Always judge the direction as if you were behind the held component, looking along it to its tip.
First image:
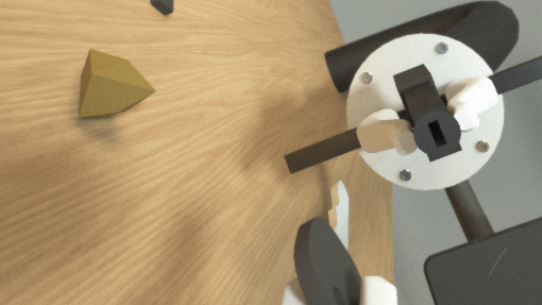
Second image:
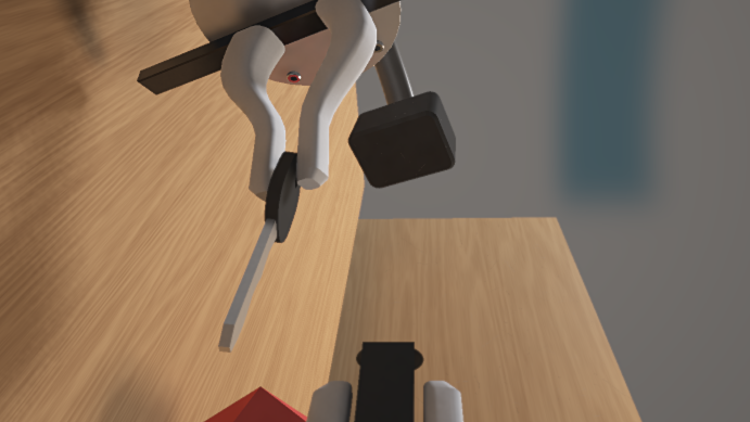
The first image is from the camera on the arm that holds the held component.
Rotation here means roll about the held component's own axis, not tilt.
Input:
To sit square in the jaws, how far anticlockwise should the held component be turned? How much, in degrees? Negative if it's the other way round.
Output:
-30
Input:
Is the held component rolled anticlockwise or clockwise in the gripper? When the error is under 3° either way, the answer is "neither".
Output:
anticlockwise
